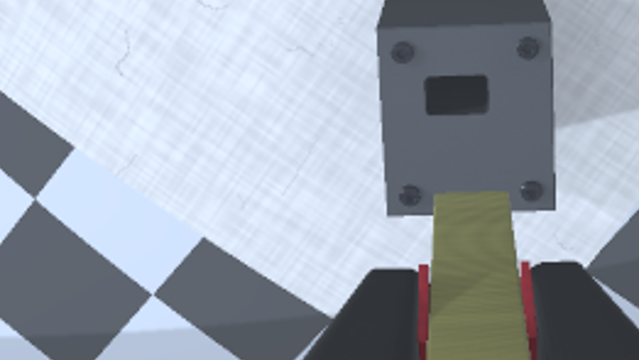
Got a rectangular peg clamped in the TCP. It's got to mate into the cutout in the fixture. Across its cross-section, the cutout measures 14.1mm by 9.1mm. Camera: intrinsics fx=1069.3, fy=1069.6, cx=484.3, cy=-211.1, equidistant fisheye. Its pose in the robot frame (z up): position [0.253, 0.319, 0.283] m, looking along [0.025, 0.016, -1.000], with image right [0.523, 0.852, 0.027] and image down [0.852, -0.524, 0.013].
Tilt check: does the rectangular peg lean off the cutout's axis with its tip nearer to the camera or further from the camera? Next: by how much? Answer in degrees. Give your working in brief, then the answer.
Tip at [472, 210]
30 mm back along its center line: [475, 292]
If it were straight, that would be at [475, 292]
The difference has a component of 0.0 px nearer to the camera
At about 6.06 px/mm, that's 0.0 / 6.06 = 0.0 mm
Its back end leans asin(0.0 / 30) = 0° that way
So: 0°
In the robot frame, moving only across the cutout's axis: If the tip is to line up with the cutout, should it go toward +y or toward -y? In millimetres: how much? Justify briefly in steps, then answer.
Move to the right ≈ -2.3 mm, along [0.51, 0.86, 0.00]
Move further from the camera ≈ -2.2 mm, along [0.86, -0.51, 0.00]
y: -2.3 × 0.86 + -2.2 × -0.51 = -0.9 mm
So: -y, 0.9 mm
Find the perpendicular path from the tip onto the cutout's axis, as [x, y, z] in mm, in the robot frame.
[-3.1, -0.9, 0.0]
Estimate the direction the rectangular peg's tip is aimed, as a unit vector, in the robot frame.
[0.00, 0.00, -1.00]
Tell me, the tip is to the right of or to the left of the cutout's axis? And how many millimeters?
Right, 2.3 mm
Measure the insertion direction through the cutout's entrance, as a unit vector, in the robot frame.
[0.00, 0.00, -1.00]
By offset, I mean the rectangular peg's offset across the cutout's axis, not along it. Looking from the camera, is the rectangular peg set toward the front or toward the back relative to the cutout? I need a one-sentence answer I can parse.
It is set toward the back.
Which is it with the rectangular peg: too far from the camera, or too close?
Too far from the camera, 2.2 mm.
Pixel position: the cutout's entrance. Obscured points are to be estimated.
[457, 95]
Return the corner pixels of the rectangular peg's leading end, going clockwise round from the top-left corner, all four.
[437, 194], [506, 191], [507, 226], [438, 229]
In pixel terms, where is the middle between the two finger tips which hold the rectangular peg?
[475, 291]
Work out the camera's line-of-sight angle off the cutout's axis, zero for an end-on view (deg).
17°
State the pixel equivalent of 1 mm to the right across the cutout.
4.5
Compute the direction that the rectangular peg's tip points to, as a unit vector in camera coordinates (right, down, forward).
[-0.03, -0.01, 1.00]
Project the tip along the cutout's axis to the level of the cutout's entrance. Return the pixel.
[467, 104]
